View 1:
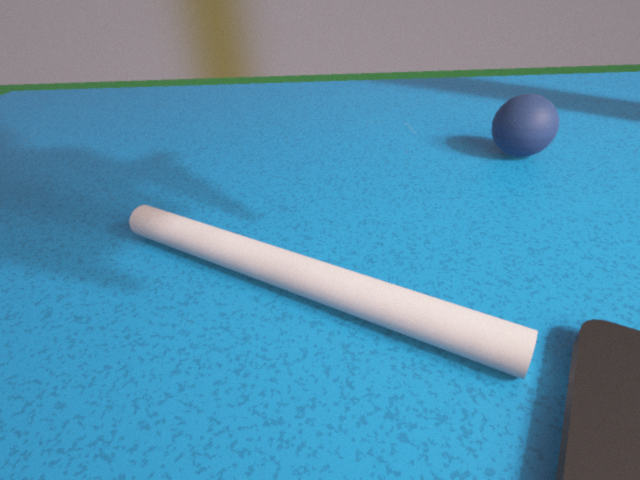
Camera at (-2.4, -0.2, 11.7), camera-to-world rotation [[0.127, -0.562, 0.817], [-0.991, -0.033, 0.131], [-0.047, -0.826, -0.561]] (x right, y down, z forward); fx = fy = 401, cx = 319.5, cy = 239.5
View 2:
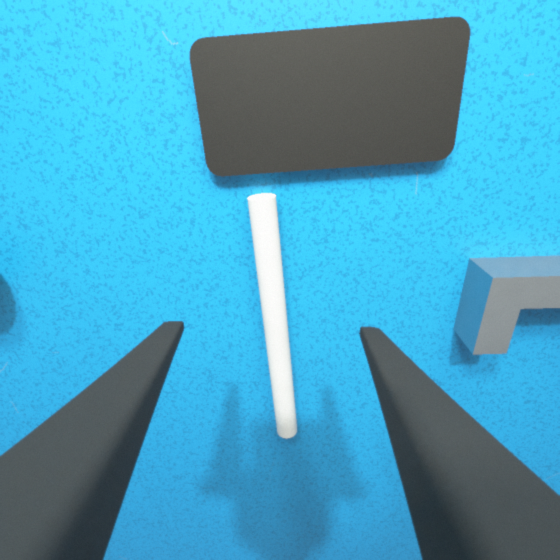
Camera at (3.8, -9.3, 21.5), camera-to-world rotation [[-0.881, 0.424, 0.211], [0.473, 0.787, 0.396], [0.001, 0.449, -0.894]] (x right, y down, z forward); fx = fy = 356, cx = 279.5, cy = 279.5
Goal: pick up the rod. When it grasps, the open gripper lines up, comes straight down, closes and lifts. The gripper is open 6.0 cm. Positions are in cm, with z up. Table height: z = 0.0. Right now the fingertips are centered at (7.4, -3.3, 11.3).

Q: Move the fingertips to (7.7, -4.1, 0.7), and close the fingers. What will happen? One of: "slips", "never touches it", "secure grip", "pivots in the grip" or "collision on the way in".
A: secure grip
